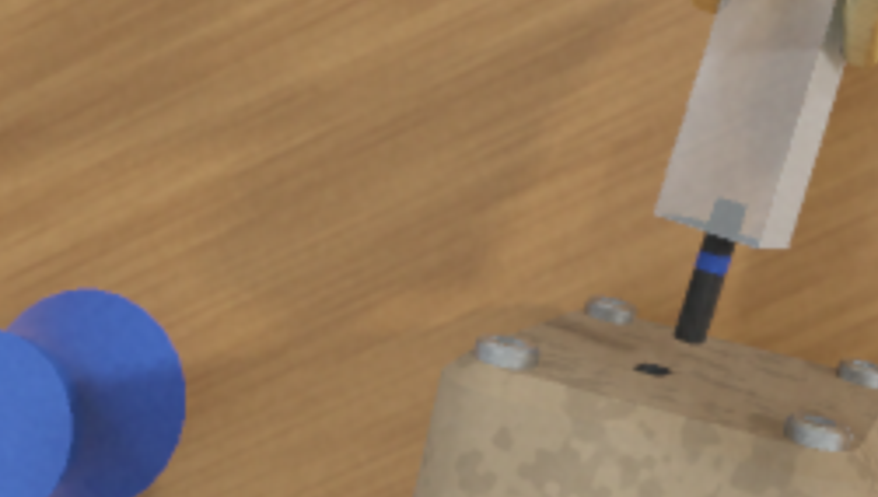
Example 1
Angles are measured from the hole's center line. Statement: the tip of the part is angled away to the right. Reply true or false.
false
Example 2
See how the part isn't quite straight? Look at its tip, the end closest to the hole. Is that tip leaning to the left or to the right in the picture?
Left
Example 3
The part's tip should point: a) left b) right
b
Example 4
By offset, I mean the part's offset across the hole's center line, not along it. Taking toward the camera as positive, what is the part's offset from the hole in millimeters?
-2.9 mm
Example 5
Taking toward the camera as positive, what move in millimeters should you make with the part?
2.9 mm
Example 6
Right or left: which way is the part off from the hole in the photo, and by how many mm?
Right, 2.6 mm
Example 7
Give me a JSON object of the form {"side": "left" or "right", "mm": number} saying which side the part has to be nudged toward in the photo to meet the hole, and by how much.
{"side": "left", "mm": 2.6}
